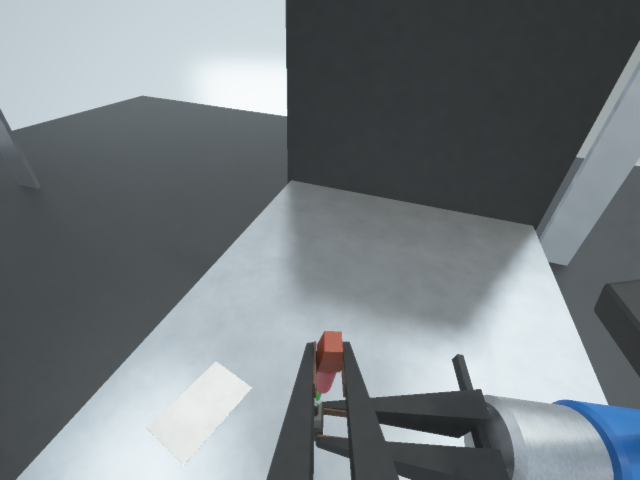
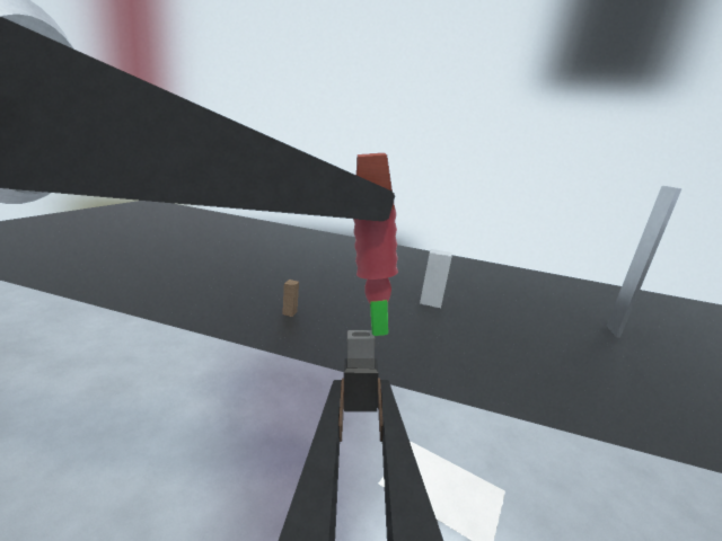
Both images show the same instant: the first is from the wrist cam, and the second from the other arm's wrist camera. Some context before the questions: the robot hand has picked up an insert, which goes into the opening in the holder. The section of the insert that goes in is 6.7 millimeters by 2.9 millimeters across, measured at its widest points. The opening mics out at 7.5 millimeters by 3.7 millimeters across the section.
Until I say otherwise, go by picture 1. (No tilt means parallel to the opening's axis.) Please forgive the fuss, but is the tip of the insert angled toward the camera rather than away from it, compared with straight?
No
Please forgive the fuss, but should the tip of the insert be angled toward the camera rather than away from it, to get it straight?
Yes
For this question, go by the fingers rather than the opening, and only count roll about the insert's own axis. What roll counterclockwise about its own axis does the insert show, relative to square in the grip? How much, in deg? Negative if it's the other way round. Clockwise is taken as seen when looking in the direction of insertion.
0
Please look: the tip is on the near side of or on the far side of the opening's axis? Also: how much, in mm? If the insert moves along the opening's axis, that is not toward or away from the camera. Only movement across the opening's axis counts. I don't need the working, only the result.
7.7 mm to the far side
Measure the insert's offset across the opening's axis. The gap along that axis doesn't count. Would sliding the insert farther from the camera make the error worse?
Yes
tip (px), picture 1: [317, 394]
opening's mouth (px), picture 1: [315, 409]
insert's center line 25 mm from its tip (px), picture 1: [322, 379]
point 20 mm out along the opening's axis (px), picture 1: [315, 395]
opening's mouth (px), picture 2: [361, 334]
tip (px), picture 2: [380, 333]
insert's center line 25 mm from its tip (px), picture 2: [377, 277]
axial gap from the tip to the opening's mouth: 0.8 mm
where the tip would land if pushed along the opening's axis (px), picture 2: [380, 335]
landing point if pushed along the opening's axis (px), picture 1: [317, 395]
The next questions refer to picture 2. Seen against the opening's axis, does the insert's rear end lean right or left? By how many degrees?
3 deg left
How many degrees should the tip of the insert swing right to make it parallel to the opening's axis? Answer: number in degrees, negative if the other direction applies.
-3
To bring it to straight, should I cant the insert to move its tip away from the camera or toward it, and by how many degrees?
Tip toward the camera, 5°
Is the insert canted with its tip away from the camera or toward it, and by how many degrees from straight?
Tip away from the camera, 5°
